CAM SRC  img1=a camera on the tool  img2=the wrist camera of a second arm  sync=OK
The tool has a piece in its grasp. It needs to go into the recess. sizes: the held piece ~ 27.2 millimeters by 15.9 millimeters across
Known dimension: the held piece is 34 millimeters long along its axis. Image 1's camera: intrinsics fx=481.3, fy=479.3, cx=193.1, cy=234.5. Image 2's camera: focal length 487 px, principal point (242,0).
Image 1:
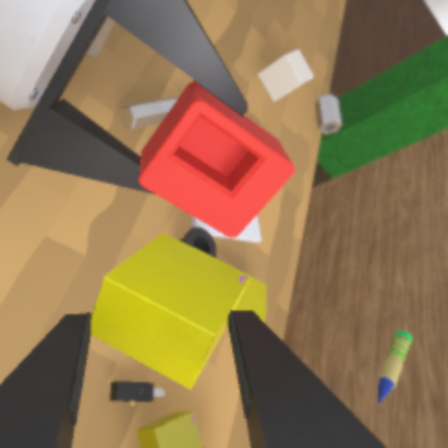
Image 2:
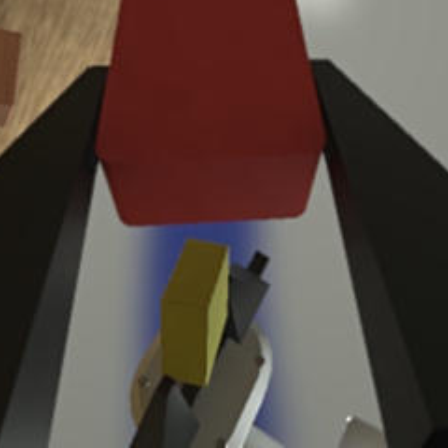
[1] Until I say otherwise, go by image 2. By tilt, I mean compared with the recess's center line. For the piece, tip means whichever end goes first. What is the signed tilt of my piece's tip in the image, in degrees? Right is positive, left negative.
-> 2°

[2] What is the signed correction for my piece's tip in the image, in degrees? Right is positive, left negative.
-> -2°

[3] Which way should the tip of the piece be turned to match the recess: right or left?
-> Left

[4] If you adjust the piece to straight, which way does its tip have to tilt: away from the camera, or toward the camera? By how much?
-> Toward the camera, 27 degrees

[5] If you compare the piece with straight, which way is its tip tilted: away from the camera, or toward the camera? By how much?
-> Away from the camera, 27 degrees

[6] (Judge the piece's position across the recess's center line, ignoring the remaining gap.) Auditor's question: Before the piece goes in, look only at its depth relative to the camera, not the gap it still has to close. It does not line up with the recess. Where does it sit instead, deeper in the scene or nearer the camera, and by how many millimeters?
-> Nearer the camera, 7.4 mm

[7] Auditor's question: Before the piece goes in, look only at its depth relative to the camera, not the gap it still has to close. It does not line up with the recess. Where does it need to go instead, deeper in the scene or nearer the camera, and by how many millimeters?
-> Deeper in the scene, 7.4 mm

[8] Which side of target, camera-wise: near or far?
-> Near.

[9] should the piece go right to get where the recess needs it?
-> yes
